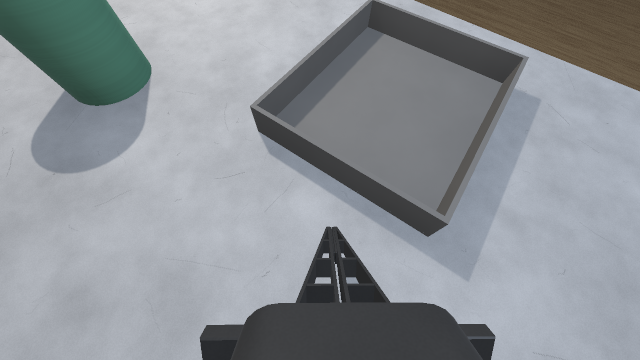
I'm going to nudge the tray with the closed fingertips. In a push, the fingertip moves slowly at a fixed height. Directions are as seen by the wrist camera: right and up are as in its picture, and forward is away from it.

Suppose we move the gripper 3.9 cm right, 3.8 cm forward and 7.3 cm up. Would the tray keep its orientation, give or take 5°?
Yes.

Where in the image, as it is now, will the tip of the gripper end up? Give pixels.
[376, 135]

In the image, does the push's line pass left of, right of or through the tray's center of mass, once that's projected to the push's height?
Through it

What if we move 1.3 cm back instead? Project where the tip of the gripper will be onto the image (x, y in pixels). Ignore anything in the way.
[332, 235]

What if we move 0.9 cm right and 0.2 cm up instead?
[344, 227]

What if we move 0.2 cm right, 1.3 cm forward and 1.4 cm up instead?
[334, 209]
